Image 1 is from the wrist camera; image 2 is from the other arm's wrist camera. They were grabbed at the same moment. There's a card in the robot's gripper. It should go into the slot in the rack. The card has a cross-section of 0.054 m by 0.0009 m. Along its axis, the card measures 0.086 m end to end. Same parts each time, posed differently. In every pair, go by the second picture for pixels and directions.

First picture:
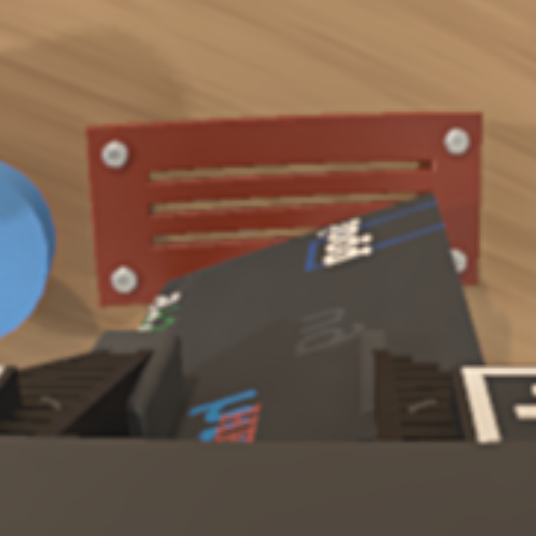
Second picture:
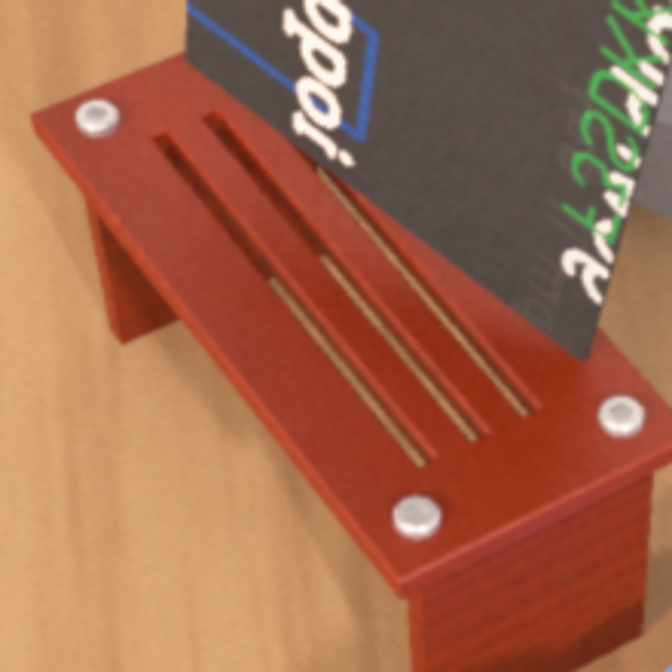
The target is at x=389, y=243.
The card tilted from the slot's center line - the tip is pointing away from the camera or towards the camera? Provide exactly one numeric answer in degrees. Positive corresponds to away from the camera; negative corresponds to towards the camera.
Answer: +7
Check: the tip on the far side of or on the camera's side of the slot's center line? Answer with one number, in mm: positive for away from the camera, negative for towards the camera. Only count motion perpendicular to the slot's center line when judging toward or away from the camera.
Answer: -0.1
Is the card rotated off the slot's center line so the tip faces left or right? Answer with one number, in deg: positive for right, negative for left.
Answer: -8
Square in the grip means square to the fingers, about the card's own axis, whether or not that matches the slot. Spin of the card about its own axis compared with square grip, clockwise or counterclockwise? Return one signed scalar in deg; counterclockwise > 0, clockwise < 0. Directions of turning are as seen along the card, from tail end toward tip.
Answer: +19
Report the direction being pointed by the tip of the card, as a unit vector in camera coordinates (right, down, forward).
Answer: [-0.20, 0.40, 0.89]

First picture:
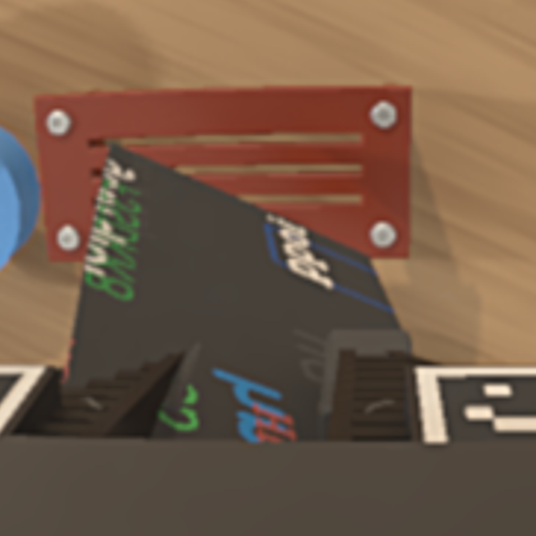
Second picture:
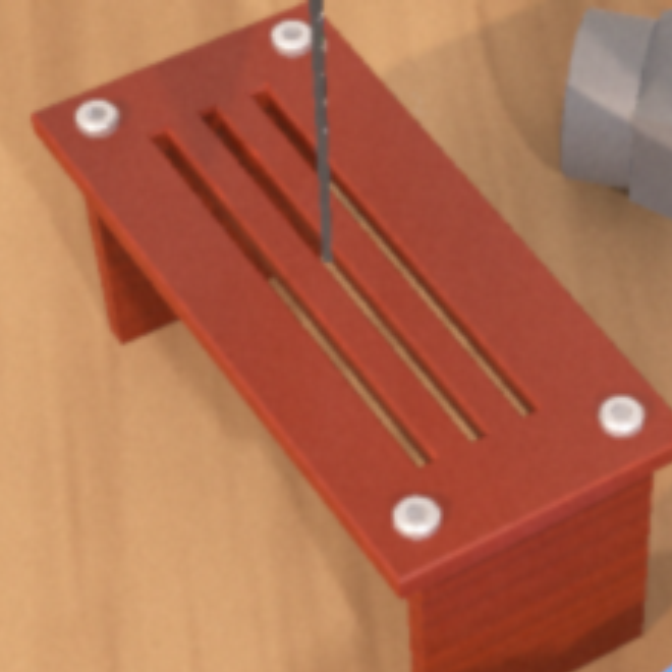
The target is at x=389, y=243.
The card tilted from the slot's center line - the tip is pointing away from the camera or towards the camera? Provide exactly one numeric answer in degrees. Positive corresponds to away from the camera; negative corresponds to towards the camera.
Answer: -13
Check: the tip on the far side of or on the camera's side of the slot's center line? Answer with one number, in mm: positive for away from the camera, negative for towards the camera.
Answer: +3.5
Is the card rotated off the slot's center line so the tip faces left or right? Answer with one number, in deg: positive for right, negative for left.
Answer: -2
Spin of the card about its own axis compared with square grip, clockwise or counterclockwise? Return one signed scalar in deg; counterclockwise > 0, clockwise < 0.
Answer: -30
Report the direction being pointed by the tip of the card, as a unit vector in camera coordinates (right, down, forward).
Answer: [-0.05, 0.69, 0.72]

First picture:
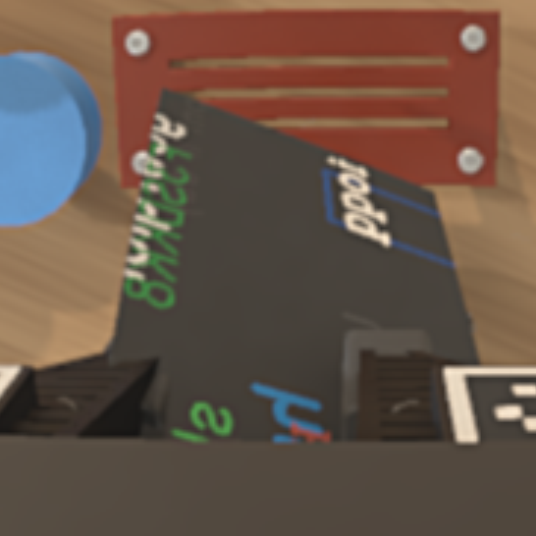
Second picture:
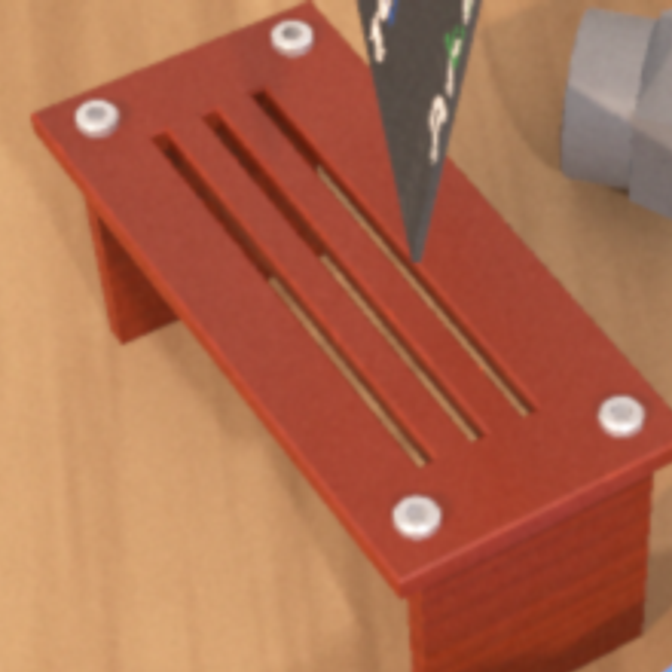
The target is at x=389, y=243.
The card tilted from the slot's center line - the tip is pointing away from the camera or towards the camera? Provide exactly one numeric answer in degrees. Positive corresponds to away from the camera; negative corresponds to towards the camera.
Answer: -14
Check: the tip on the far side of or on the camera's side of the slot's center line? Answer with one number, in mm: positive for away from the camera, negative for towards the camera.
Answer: 0.0
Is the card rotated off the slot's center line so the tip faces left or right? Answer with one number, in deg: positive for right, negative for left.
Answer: -14
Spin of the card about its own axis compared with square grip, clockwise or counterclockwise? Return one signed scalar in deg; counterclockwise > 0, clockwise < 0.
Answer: -27
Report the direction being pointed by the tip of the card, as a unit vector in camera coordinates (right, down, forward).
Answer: [-0.27, 0.70, 0.66]
